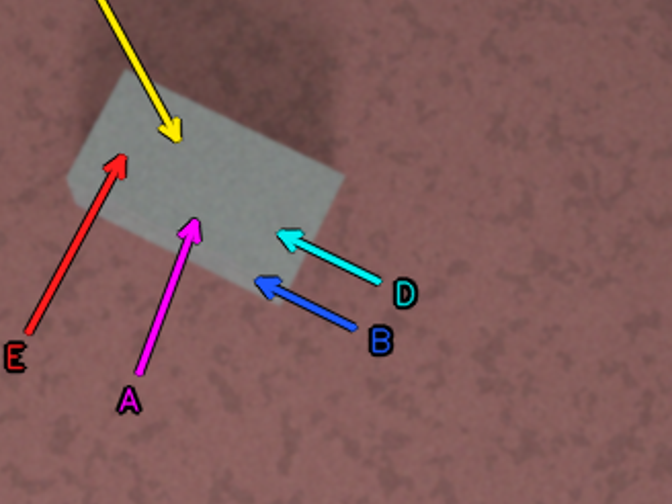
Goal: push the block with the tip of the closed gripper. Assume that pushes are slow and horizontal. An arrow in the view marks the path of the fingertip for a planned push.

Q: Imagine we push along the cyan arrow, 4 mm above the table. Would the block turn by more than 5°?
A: No

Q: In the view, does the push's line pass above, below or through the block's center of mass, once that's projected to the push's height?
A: Through it

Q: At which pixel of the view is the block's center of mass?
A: [205, 190]

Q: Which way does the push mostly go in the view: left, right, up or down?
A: left
